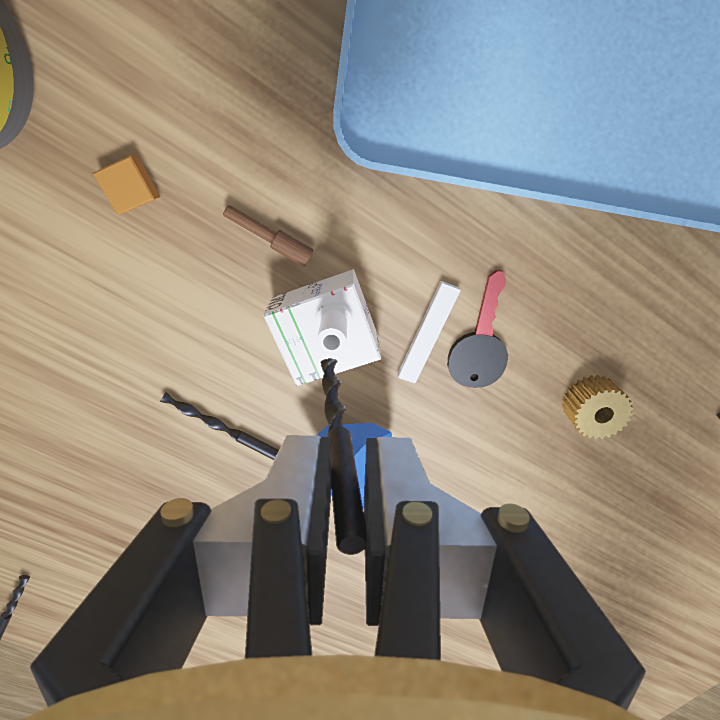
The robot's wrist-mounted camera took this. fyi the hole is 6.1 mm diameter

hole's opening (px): (331, 342)
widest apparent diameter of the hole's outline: 17 px
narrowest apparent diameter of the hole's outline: 16 px
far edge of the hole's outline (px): (330, 350)
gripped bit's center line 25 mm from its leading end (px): (334, 402)
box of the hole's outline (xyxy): [322, 334, 340, 350]
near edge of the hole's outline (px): (332, 334)
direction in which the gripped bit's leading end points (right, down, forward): [-0.12, -0.42, 0.90]
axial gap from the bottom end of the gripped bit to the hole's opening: 15.8 mm
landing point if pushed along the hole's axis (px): (331, 342)
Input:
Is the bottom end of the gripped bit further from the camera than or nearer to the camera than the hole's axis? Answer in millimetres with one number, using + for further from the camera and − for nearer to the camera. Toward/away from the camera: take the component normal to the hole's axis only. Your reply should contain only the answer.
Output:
-0.2
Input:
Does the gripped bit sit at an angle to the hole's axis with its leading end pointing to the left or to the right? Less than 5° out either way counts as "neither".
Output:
left
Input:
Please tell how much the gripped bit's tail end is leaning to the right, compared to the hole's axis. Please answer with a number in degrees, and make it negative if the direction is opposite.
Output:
6
